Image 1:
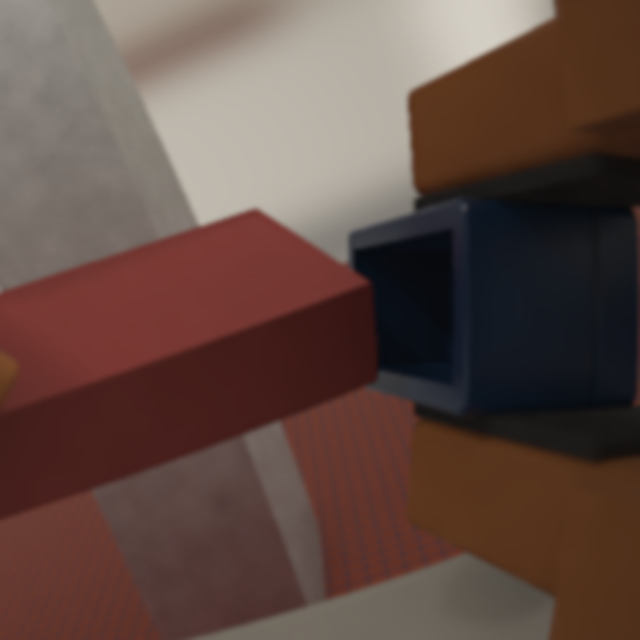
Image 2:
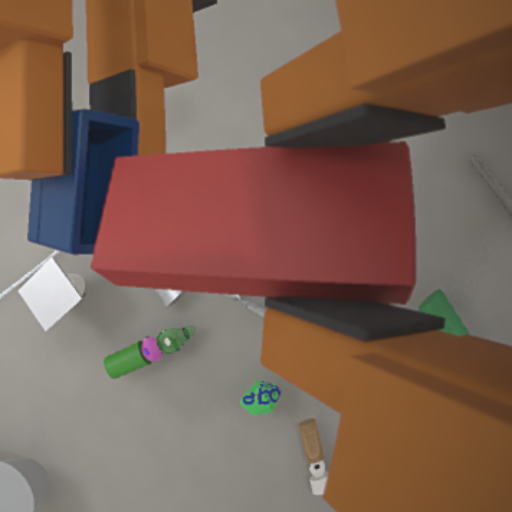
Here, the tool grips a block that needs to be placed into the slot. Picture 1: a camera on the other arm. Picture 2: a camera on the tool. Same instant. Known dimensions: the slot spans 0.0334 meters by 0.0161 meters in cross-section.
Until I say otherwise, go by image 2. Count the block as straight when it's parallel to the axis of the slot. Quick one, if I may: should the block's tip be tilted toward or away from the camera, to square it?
Away
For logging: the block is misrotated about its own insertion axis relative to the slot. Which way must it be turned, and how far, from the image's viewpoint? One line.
counterclockwise 24 degrees
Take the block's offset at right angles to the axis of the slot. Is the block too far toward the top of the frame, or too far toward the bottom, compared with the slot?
Too far toward the bottom
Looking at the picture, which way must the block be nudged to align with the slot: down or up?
Up
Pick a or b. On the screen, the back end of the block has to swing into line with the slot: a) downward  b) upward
a
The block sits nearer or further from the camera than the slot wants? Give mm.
Nearer, 2.4 mm.
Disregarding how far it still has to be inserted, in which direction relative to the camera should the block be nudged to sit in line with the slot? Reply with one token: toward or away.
away
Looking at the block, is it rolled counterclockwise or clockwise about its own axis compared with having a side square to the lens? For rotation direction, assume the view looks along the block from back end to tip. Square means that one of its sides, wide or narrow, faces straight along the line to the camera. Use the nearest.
Clockwise
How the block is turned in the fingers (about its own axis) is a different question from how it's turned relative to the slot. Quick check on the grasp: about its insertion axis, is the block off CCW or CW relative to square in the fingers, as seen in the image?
CW
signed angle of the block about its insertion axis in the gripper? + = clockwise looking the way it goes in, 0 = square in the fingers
+24°
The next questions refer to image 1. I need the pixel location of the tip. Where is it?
(318, 284)
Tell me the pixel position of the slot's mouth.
(396, 307)
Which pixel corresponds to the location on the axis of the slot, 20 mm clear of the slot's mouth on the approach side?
(238, 307)
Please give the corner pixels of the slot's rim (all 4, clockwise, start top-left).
(353, 249), (452, 227), (452, 386), (353, 365)
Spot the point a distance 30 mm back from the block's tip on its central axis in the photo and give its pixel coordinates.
(104, 360)
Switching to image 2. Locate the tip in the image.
(114, 221)
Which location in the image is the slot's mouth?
(107, 184)
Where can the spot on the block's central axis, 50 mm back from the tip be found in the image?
(309, 221)
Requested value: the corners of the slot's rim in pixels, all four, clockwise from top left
(88, 119), (133, 127), (123, 244), (79, 244)
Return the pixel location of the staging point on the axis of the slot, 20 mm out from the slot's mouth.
(160, 188)
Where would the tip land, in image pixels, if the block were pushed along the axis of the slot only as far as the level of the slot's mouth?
(96, 218)
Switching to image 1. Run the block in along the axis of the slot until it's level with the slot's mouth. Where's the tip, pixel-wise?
(370, 284)
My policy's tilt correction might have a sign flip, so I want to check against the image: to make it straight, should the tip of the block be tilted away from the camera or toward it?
The tip should be tilted toward the camera.
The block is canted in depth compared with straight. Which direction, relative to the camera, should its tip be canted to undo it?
Toward the camera
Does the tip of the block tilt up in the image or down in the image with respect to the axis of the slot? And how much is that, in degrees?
Up, 18 deg
